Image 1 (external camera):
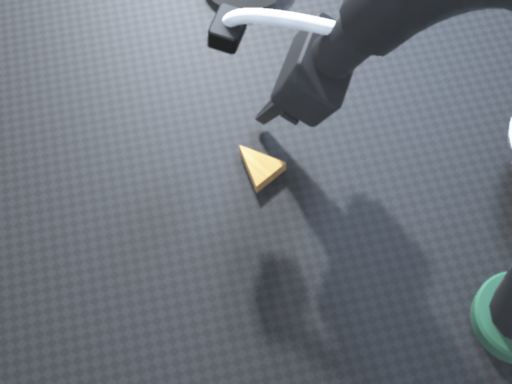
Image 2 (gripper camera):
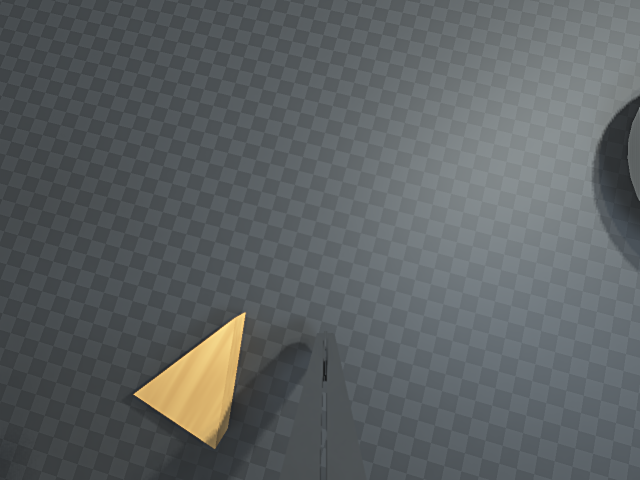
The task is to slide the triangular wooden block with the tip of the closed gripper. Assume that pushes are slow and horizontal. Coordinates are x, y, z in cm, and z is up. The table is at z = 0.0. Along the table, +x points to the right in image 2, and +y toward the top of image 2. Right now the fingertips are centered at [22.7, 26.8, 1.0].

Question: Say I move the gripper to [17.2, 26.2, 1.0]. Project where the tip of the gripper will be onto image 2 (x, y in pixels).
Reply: [206, 354]

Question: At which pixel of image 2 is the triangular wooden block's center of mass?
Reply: [202, 378]

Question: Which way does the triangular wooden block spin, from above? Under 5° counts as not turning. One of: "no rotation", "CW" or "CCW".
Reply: CCW

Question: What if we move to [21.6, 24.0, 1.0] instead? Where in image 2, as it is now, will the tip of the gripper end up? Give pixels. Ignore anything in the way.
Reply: [301, 404]
